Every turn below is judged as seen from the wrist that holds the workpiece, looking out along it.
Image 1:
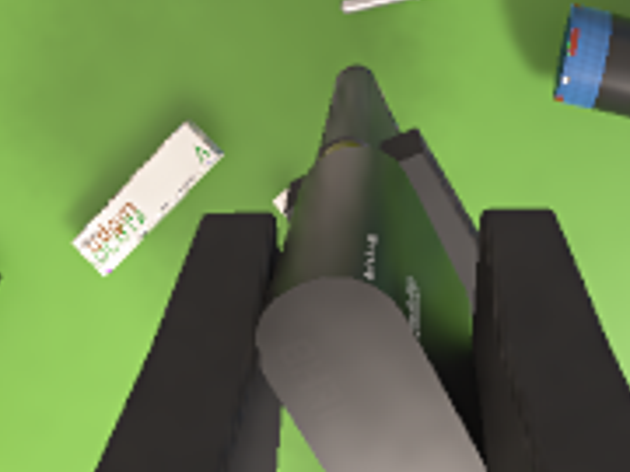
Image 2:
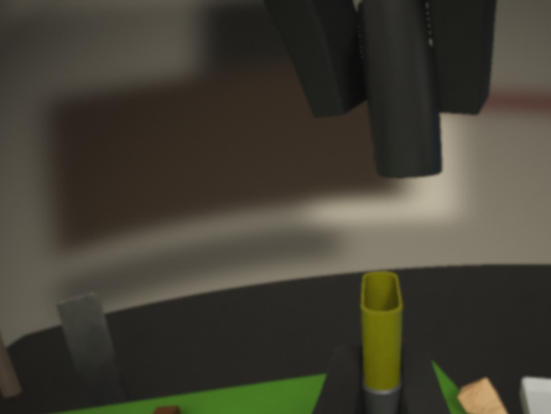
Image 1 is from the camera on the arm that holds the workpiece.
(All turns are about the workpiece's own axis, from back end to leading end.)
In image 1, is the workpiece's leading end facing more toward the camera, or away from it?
Away
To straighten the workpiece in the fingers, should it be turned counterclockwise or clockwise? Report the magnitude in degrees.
26° clockwise
